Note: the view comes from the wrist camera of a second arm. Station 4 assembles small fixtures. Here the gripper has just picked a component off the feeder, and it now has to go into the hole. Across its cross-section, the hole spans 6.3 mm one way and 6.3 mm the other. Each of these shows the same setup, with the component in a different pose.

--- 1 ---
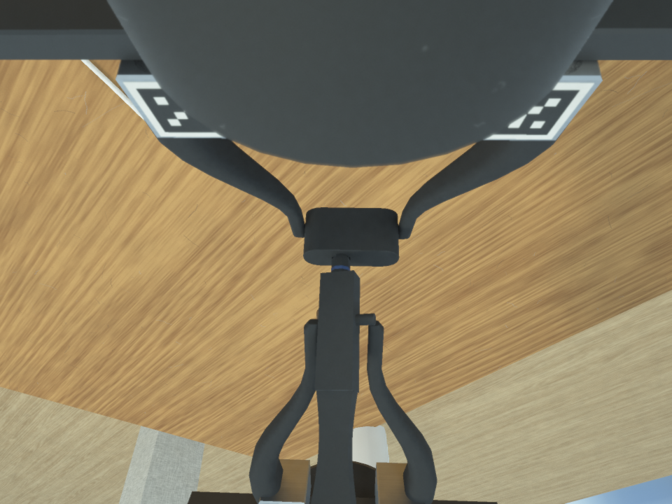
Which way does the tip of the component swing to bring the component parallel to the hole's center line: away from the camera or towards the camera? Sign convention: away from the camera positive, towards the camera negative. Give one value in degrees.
0
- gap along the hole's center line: 0.2 mm

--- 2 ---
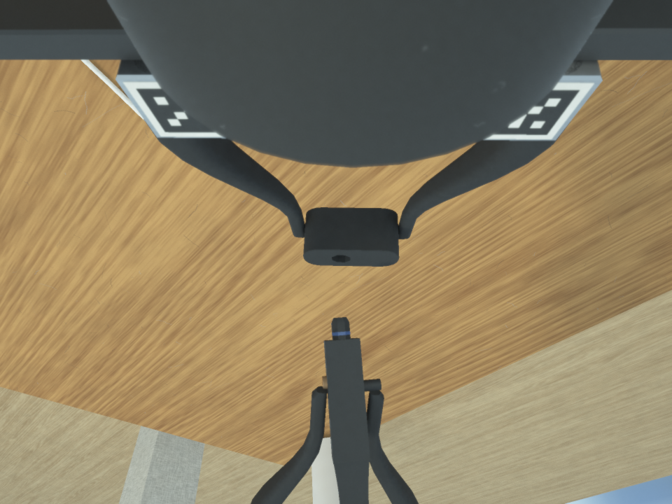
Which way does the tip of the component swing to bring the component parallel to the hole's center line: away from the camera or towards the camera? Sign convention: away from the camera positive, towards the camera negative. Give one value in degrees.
14
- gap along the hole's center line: 19.9 mm

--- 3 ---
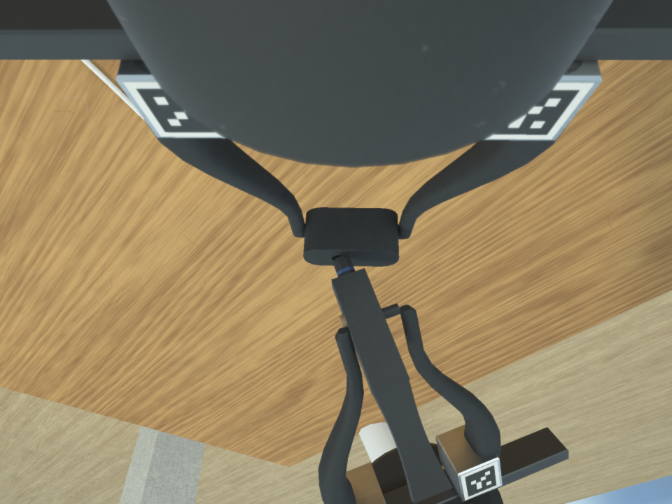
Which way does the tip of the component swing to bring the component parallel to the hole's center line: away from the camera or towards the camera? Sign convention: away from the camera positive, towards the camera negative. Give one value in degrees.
1
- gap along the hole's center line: 1.7 mm

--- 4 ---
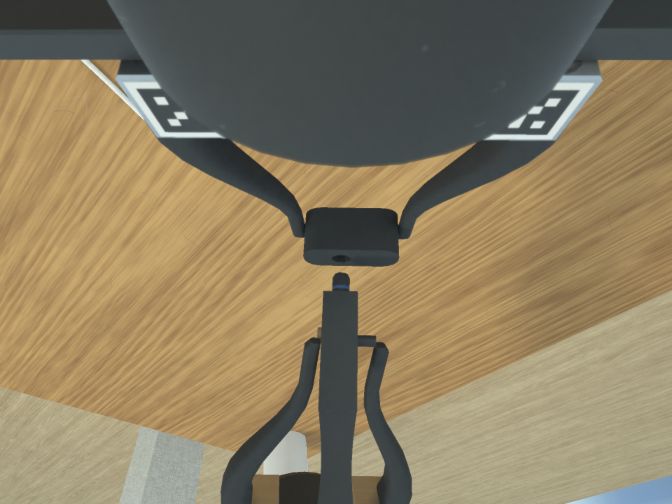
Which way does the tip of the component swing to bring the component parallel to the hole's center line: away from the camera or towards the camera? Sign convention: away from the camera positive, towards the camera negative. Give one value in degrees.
0
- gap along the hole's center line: 5.8 mm

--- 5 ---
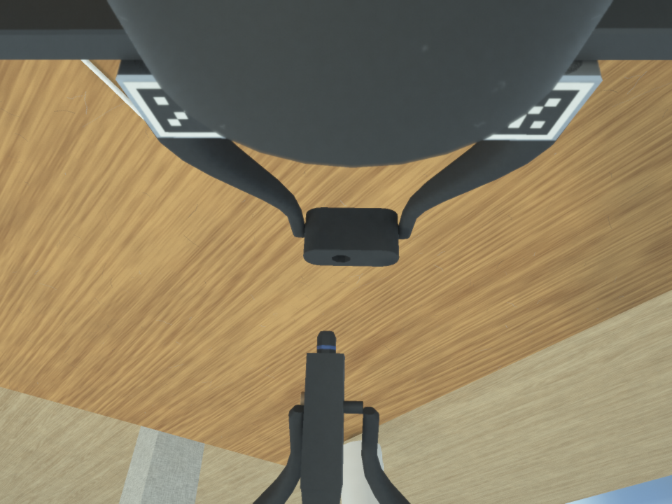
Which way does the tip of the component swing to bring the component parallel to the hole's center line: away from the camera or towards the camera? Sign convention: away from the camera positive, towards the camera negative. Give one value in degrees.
2
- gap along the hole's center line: 25.5 mm

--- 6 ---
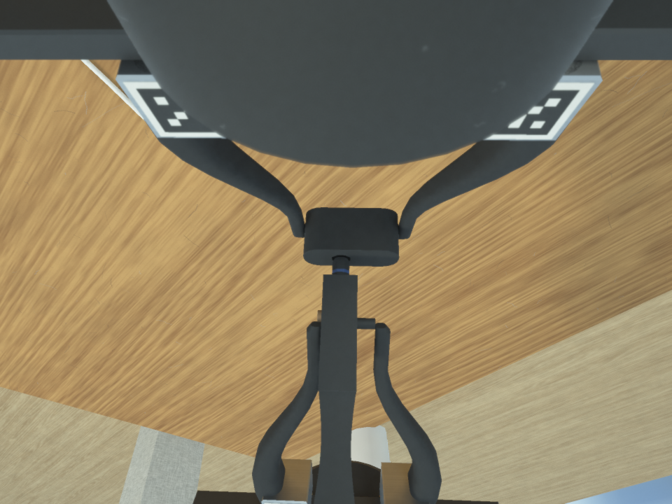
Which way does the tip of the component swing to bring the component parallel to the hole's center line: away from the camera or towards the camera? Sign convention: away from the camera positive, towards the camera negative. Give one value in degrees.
0
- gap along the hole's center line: 0.2 mm

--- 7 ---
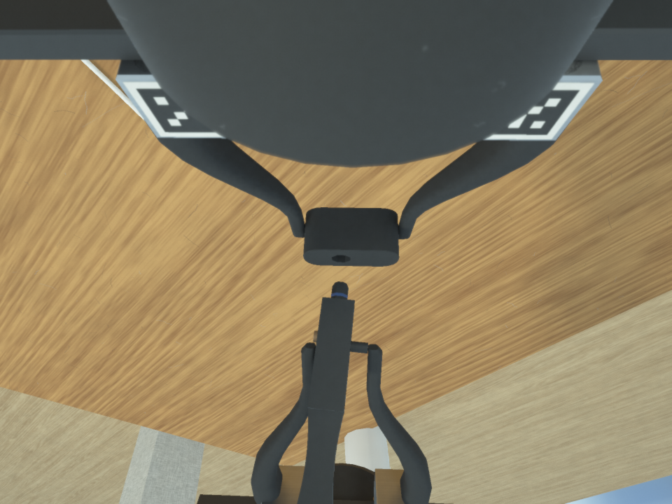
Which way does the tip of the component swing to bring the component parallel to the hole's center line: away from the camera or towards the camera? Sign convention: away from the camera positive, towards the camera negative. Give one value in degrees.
-3
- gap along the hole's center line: 5.3 mm

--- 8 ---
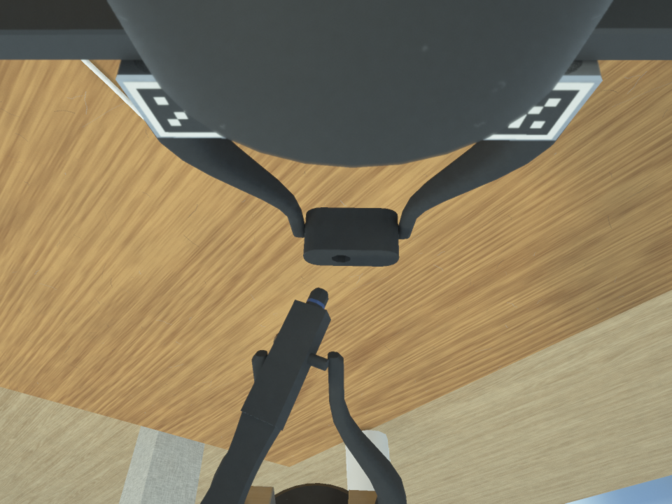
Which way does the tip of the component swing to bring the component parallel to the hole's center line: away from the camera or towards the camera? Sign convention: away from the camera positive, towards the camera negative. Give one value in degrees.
-4
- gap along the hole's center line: 11.8 mm
